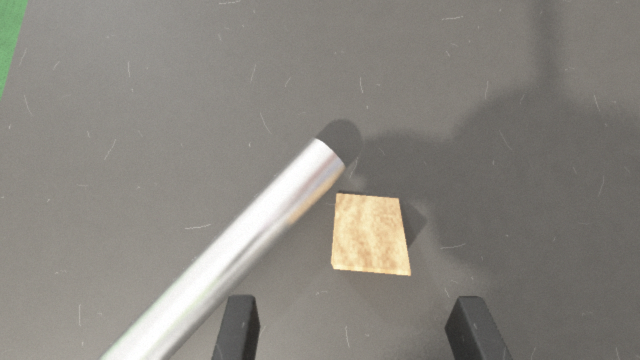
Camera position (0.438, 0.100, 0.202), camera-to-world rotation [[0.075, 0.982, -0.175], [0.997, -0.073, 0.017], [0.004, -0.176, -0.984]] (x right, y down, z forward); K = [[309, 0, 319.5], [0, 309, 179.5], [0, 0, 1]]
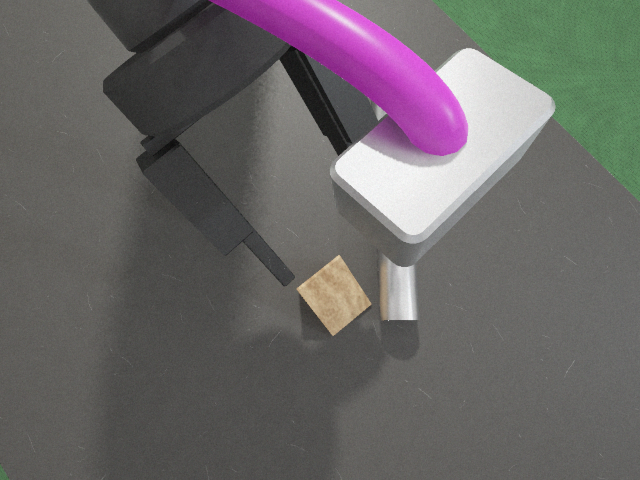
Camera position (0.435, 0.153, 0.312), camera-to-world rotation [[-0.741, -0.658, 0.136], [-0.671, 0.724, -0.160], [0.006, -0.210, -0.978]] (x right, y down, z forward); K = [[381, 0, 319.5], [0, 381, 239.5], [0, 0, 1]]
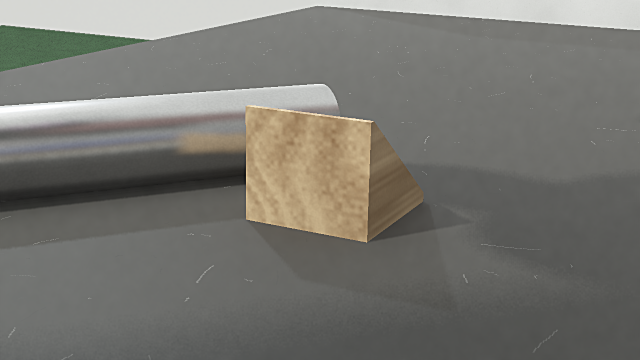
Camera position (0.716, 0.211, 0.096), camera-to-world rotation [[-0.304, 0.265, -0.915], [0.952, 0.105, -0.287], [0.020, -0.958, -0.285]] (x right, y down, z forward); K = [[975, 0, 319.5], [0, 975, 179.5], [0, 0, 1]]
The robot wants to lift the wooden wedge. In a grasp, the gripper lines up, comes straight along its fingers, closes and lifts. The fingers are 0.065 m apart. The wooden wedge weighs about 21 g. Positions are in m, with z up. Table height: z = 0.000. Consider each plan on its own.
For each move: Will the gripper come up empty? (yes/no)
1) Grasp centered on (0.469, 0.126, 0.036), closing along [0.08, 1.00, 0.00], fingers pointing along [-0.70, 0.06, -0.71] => yes
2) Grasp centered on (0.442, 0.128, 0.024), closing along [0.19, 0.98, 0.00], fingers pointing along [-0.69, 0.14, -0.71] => no
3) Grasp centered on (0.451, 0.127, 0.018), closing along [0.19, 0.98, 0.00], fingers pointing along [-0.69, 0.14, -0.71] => no
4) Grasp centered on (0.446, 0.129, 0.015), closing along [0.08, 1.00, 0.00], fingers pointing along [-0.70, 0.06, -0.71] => no
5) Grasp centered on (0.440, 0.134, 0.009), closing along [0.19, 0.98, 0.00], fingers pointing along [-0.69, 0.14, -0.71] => no
